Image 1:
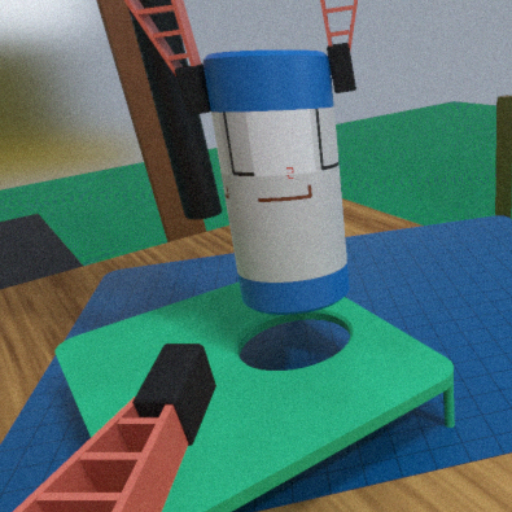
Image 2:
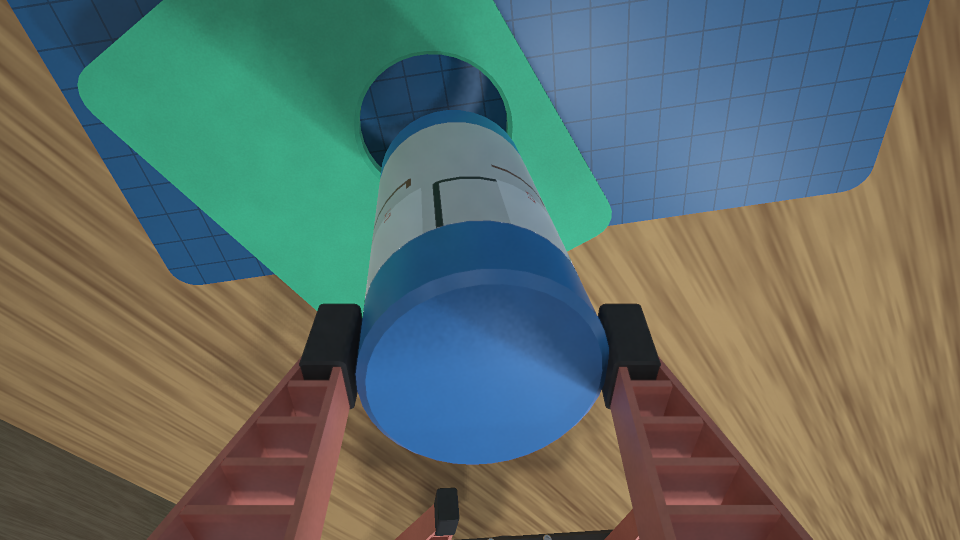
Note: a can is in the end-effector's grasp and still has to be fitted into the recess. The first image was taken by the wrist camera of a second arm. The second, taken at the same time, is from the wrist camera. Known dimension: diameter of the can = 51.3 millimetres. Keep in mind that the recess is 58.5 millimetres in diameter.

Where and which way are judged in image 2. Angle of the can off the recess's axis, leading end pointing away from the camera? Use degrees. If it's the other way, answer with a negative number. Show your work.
If it were straight, the can would be seen about 28° from end-on
It's seen about 22° from end-on
Its back end leans 28 - 22 = 6° closer to the camera, so its leading end points farther from the camera
Answer: +6
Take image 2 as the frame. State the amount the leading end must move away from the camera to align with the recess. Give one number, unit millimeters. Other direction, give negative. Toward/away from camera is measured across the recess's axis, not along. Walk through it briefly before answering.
Image 2: leading end at (452, 179), recess at (434, 132)
Image 1: leading end at (297, 296), recess at (294, 336)
Let g be the gap along the axis, d the offset away from image 2's camera, and s the offset to the right in image 2
s ≈ 6.3 mm
In image 2 it looks 16.6 mm out along the axis: 0.4 g + 0.91 d - 0.03 s = 16.6
In image 1 it looks 19.3 mm out along the axis: 0.87 g - 0.49 d - 0.09 s = 19.3
Solving: g = 26.6 mm, d = 6.7 mm
Answer: -6.7
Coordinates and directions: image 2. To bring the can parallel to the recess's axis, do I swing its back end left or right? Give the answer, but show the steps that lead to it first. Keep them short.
Leading end at (452, 179)
50 mm back along its center line: (463, 245)
If it were straight, that would be at (457, 261)
The difference has a component of 6.2 px right
At about 3.46 px/mm, that's 6.2 / 3.46 = 1.8 mm
Its back end leans asin(1.8 / 50) = 2° that way, so its leading end points left
Answer: Left
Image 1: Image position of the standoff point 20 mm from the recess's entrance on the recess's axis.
(287, 303)
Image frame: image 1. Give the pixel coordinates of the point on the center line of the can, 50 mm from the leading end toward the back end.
(284, 193)
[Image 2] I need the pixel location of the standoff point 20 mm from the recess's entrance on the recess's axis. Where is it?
(434, 154)
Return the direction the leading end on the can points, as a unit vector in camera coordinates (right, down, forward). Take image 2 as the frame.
[-0.10, -0.52, 0.85]
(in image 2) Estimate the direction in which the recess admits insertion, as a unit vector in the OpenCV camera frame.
[-0.07, -0.61, 0.79]
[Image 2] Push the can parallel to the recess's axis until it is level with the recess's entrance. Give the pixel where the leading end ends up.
(450, 147)
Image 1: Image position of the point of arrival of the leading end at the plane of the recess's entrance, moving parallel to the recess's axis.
(305, 342)
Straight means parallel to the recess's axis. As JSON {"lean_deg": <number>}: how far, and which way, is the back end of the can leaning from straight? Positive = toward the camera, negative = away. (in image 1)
{"lean_deg": -6}
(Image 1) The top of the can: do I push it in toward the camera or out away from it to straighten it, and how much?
In toward the camera, 6 degrees
